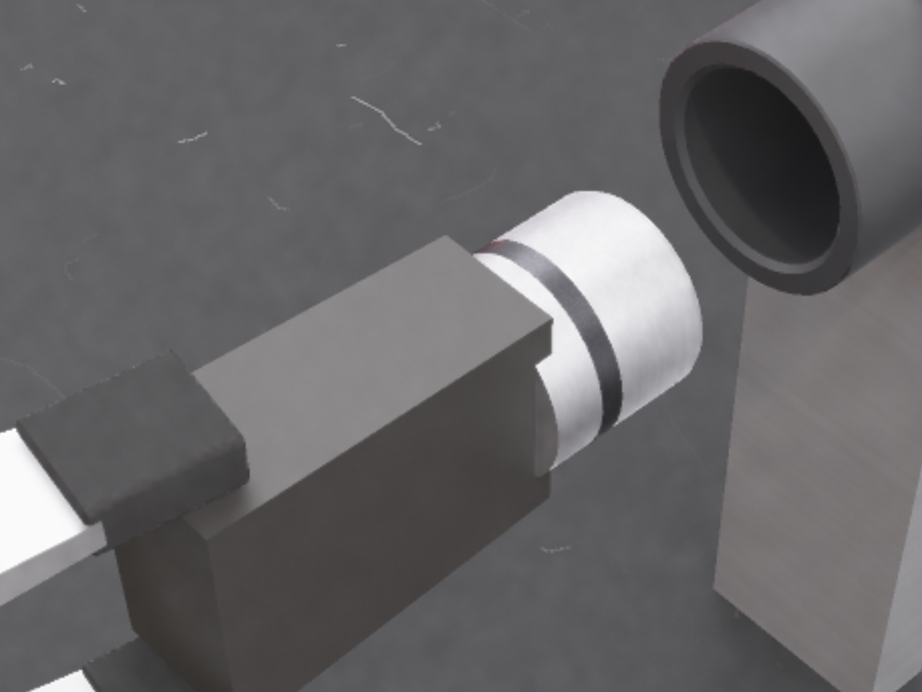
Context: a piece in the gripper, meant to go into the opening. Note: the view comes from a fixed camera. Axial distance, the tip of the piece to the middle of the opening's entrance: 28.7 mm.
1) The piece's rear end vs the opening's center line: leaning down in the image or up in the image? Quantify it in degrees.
0°
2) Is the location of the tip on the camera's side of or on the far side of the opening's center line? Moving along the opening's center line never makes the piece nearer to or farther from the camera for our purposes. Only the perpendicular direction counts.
camera's side
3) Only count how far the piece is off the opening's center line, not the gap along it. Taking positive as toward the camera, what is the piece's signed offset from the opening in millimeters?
+1.5 mm
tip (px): (629, 284)
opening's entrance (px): (755, 171)
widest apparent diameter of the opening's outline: 216 px
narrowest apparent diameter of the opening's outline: 128 px
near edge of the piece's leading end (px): (677, 254)
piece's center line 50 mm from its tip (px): (350, 467)
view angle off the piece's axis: 58°
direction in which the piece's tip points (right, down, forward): [0.74, -0.54, 0.40]
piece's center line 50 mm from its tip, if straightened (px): (350, 467)
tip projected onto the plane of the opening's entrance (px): (774, 190)
